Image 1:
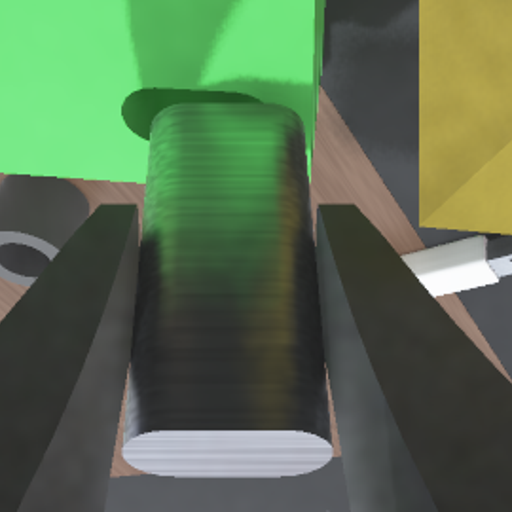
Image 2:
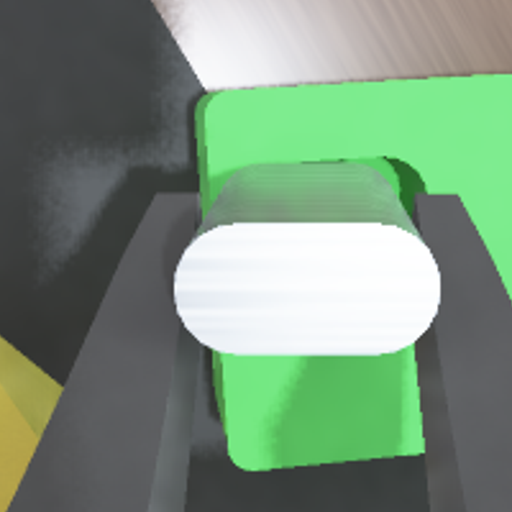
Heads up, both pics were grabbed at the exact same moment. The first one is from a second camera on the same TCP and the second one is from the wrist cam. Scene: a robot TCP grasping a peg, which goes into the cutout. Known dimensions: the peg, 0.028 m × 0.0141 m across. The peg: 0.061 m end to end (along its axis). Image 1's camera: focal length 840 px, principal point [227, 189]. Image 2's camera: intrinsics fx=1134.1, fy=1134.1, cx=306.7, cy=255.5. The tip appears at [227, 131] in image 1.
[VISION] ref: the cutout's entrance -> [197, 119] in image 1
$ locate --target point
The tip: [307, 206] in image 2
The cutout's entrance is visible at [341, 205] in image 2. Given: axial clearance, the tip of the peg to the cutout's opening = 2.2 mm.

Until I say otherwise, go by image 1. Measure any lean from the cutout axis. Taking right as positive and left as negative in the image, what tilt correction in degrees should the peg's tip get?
8°

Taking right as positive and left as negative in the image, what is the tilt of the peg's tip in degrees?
-8°

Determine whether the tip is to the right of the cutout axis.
yes

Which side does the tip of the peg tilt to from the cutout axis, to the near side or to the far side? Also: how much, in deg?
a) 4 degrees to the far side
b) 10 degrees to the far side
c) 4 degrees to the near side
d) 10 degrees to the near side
a

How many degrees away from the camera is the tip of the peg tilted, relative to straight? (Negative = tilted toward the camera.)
4°

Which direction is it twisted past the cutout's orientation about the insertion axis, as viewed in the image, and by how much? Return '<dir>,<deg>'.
clockwise,3

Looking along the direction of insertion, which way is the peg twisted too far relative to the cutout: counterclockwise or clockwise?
clockwise
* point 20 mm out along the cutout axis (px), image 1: [178, 204]
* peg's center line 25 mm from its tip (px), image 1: [227, 239]
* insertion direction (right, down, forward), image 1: [0.14, -0.76, 0.63]
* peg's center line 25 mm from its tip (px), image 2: [307, 232]
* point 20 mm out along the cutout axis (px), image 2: [364, 219]
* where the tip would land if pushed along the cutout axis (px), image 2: [305, 205]
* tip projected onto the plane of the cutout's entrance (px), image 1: [229, 123]
